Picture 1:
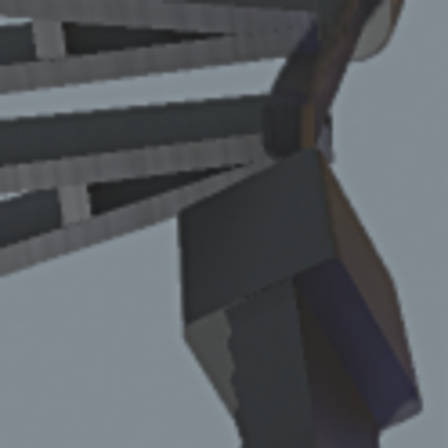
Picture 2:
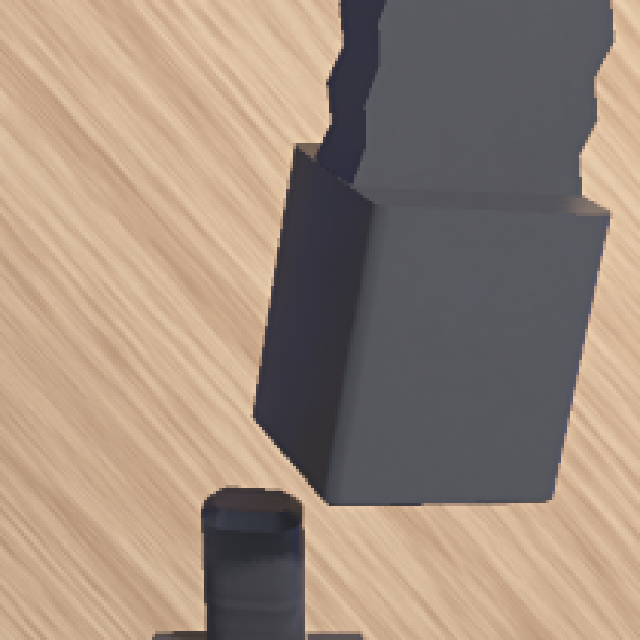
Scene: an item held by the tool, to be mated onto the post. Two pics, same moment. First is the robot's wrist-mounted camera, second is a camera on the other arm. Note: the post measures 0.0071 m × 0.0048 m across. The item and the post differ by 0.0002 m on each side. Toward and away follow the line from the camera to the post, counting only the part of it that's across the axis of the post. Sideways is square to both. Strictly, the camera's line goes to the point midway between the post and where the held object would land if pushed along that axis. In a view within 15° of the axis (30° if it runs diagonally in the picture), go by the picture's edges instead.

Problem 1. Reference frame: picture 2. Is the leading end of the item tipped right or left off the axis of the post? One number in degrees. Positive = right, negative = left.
-9

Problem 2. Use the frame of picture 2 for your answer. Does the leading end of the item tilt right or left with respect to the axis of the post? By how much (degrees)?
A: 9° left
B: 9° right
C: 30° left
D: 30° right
A

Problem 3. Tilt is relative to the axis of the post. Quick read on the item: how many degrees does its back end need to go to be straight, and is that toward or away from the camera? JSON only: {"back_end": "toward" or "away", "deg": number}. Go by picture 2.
{"back_end": "toward", "deg": 11}

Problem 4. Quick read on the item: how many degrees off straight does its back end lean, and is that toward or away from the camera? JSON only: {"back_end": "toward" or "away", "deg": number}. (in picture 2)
{"back_end": "away", "deg": 11}

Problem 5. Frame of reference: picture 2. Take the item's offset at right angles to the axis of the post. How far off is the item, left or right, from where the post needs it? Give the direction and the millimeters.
10 mm right

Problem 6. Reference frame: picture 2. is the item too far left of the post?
no

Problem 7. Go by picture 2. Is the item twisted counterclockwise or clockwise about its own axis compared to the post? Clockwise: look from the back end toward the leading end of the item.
counterclockwise

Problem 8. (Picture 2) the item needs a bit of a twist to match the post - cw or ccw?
cw
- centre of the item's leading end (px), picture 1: [286, 250]
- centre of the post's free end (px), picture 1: [286, 130]
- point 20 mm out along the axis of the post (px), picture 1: [252, 205]
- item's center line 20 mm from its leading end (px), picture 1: [303, 371]
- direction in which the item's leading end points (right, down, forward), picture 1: [-0.04, -0.44, 0.90]
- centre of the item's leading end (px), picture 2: [397, 459]
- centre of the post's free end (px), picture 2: [252, 499]
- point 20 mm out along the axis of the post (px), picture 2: [245, 245]
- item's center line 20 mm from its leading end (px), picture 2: [448, 177]
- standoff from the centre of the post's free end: 4 mm
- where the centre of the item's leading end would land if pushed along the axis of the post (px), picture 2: [396, 504]
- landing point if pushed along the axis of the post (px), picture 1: [292, 235]

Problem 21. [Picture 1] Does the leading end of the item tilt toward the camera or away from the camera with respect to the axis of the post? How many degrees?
toward, 3°
